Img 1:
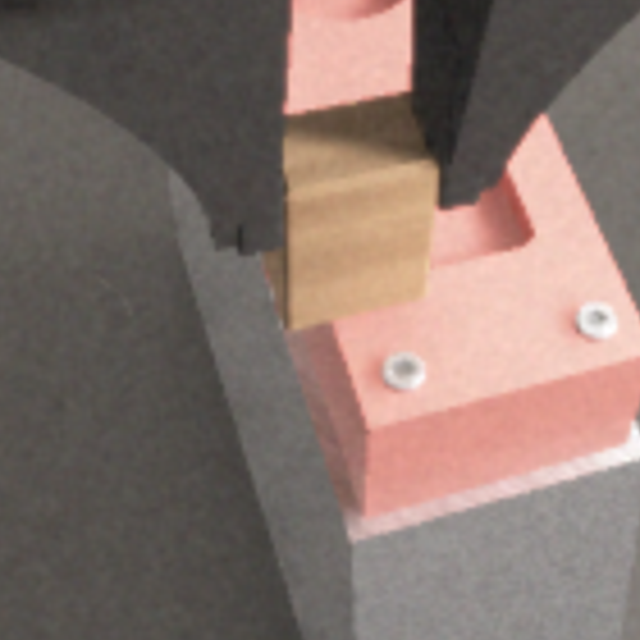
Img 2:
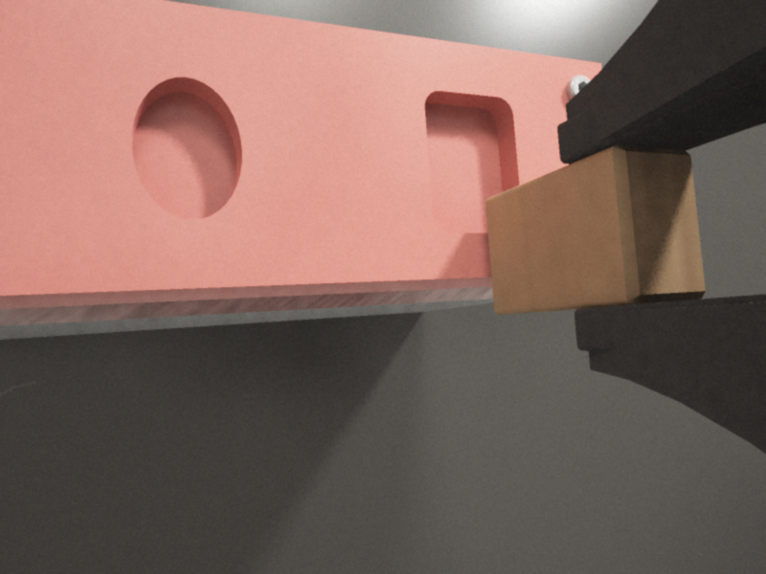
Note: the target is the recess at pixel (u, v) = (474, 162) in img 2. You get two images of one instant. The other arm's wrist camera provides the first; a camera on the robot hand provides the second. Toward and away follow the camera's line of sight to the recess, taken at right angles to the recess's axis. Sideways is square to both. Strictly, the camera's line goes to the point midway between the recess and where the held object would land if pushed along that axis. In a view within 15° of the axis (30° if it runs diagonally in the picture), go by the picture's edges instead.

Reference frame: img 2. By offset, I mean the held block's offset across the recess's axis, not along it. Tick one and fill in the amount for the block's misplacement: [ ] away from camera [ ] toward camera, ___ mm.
Away from camera, 1.6 mm
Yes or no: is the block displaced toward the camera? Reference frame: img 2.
No
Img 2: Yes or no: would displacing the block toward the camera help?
Yes
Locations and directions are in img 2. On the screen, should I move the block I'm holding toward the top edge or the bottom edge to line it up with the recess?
top
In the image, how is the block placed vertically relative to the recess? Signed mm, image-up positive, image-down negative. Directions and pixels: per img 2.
-15.0 mm
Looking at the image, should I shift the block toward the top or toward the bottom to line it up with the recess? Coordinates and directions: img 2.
Shift it toward the top of the image.
